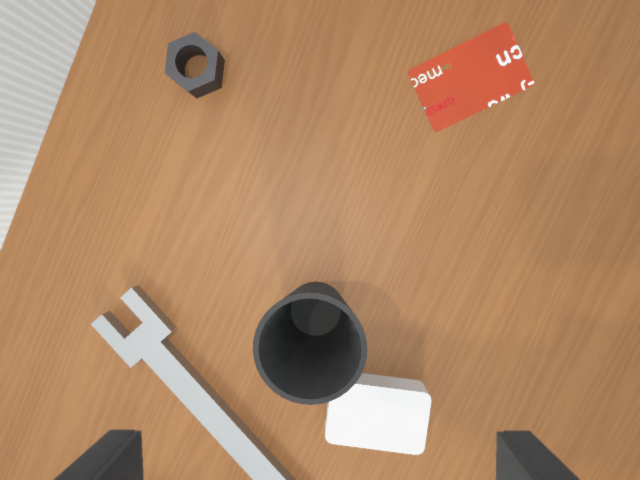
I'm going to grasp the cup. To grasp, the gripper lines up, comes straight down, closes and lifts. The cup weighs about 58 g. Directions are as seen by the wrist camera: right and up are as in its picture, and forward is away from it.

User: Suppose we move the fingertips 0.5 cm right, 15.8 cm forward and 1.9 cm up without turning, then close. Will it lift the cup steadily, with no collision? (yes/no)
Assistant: no

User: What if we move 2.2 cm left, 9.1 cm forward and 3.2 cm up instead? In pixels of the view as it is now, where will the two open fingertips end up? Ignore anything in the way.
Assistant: [181, 287] and [359, 285]

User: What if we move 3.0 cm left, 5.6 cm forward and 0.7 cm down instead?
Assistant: [130, 401] and [349, 402]
